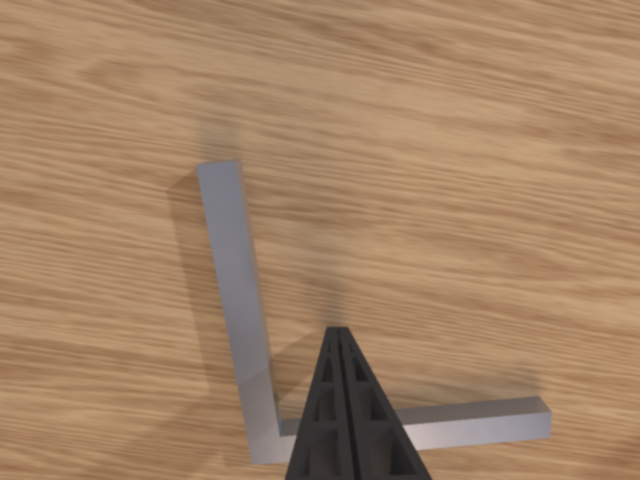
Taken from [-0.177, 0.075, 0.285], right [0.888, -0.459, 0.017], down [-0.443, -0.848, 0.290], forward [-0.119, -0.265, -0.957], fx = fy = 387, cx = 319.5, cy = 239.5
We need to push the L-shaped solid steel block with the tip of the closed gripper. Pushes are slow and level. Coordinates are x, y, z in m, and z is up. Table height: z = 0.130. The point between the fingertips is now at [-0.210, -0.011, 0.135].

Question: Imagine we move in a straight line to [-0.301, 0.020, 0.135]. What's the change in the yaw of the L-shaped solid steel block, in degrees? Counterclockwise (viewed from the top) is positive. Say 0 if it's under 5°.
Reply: 12
